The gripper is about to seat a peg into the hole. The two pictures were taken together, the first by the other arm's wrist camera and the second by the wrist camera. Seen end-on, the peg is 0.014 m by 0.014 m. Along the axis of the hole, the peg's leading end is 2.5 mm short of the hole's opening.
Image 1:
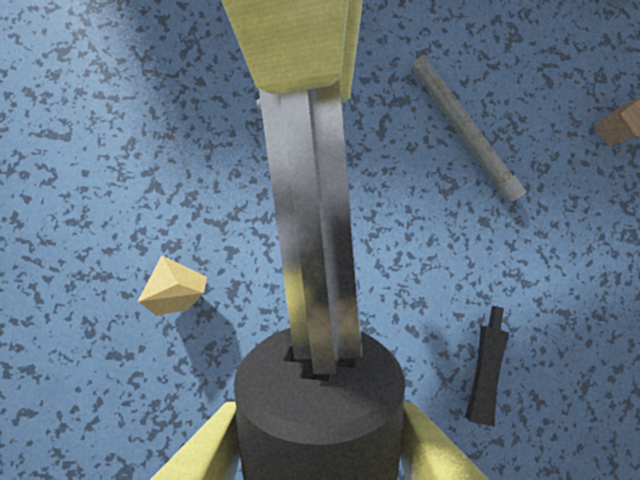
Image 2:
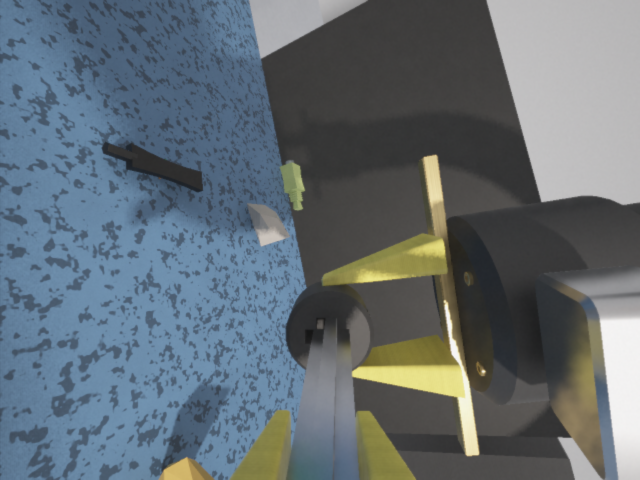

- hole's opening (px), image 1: (320, 355)
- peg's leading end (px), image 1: (329, 355)
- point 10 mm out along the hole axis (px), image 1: (320, 315)
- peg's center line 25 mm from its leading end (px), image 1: (316, 241)
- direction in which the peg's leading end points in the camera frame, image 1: [0.10, 0.97, 0.20]
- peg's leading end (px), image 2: (331, 333)
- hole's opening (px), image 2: (323, 336)
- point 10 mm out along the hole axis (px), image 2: (323, 347)
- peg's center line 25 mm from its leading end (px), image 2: (329, 371)
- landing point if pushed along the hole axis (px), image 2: (331, 331)
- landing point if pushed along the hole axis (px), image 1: (329, 365)
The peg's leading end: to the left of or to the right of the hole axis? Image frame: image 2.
right
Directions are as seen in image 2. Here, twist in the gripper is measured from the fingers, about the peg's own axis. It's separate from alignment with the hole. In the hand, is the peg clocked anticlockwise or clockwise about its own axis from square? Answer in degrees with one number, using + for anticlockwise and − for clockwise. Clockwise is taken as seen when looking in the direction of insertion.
2
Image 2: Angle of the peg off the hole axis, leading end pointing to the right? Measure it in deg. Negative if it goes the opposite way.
2
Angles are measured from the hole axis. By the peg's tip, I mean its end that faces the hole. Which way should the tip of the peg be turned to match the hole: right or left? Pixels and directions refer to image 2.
Left
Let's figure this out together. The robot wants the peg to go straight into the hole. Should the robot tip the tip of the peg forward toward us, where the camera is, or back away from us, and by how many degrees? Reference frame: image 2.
Back away from us, 6 degrees.
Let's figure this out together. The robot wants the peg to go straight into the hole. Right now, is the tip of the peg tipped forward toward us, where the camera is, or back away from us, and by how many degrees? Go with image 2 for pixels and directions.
Forward toward us, 6 degrees.
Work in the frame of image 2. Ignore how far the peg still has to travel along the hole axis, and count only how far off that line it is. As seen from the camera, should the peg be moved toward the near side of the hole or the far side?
far
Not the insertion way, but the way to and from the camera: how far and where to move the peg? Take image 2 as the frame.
2 mm farther from the camera
